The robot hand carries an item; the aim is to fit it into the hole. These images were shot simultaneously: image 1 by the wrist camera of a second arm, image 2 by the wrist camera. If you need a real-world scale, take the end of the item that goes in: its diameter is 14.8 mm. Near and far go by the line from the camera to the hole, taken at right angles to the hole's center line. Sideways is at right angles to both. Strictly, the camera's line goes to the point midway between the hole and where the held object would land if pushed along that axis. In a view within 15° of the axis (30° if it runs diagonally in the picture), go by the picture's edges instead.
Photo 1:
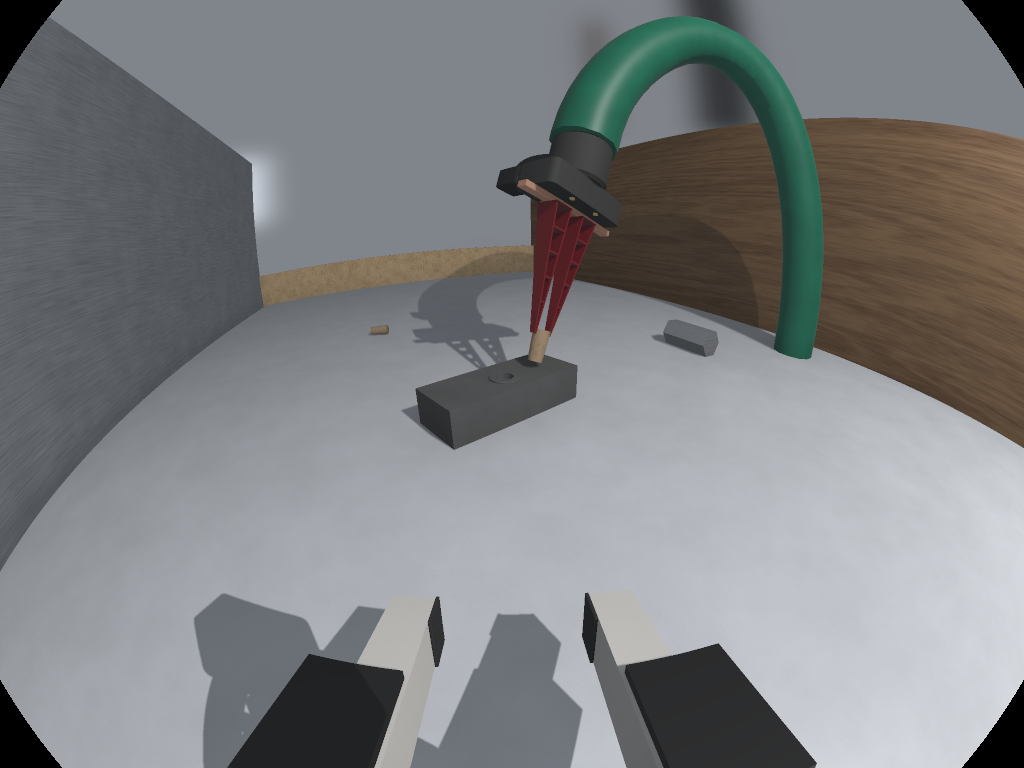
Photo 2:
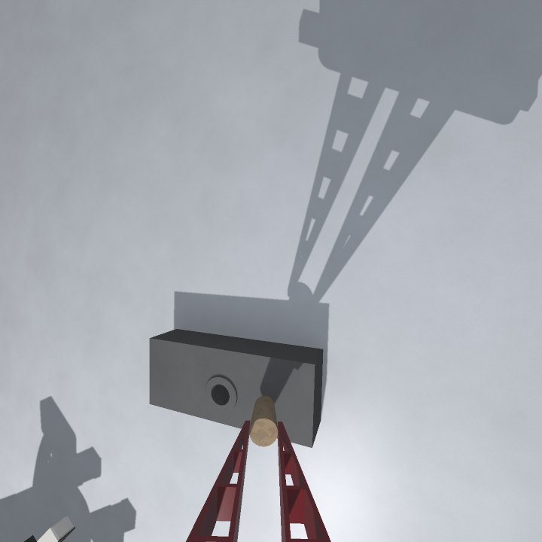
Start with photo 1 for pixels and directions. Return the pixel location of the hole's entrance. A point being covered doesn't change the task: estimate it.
x=504, y=376
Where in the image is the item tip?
x=534, y=361
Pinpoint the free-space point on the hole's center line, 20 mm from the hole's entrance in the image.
x=503, y=353
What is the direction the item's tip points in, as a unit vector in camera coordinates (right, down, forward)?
[-0.23, 0.97, 0.13]
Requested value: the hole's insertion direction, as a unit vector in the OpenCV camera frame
[0.03, 0.92, 0.39]
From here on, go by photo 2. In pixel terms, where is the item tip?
x=264, y=405
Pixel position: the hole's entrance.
x=220, y=394
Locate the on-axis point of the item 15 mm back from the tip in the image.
x=264, y=418
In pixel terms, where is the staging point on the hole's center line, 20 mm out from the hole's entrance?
x=203, y=409
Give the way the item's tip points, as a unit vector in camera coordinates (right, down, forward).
[-0.01, -0.01, 1.00]
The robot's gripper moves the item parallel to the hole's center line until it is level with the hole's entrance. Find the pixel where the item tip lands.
x=266, y=402
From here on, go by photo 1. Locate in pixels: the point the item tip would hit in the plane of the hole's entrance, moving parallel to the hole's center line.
x=534, y=365
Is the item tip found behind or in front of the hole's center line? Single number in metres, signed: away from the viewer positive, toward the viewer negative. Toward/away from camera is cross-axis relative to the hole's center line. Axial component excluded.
+0.0249
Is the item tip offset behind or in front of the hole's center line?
behind
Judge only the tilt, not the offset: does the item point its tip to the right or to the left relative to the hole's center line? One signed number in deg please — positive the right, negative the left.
-14
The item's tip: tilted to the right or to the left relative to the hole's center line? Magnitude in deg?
14° left
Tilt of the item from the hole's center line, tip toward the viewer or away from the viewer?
toward
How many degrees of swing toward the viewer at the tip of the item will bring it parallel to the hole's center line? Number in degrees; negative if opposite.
-15
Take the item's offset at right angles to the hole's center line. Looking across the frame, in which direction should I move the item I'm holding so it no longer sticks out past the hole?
To the left.
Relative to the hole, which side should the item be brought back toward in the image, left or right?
Left
